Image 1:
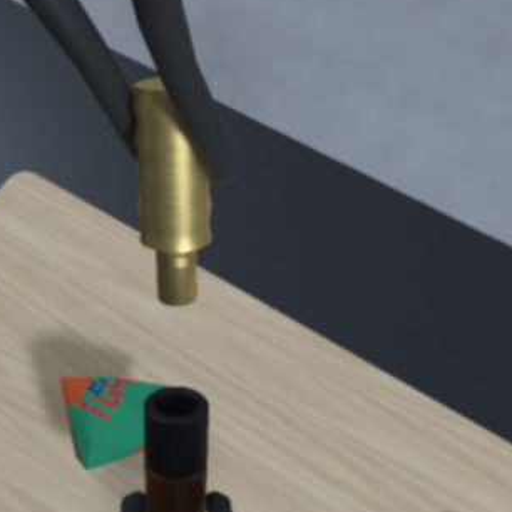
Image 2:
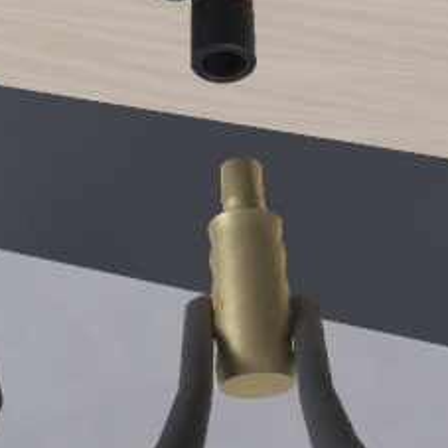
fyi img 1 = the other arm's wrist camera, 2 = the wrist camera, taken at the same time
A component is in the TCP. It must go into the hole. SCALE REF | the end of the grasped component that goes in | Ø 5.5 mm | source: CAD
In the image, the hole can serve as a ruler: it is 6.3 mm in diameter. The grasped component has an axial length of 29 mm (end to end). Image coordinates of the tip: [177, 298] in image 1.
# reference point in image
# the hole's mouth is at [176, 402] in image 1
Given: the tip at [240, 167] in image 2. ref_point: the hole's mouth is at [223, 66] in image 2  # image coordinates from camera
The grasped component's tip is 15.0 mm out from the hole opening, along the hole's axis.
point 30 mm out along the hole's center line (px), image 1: [178, 204]
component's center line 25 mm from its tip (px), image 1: [172, 117]
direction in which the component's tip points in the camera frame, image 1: [0.03, 0.90, 0.43]
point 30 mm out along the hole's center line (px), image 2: [226, 262]
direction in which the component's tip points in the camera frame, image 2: [-0.08, -0.77, 0.63]
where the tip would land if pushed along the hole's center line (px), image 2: [238, 76]
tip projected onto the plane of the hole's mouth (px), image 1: [176, 389]
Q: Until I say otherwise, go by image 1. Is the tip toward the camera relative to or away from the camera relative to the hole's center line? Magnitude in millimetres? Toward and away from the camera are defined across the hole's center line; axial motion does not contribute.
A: away, 3 mm
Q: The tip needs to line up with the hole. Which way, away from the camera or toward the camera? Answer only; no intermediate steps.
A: toward
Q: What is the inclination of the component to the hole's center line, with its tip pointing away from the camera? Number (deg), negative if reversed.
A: -1
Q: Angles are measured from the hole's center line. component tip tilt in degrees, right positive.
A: 2
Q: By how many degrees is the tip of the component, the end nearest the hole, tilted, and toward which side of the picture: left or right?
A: 2° to the right
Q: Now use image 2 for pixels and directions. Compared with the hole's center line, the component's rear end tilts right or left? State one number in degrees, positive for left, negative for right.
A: -2
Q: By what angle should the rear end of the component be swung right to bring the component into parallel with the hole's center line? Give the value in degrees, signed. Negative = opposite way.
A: -2
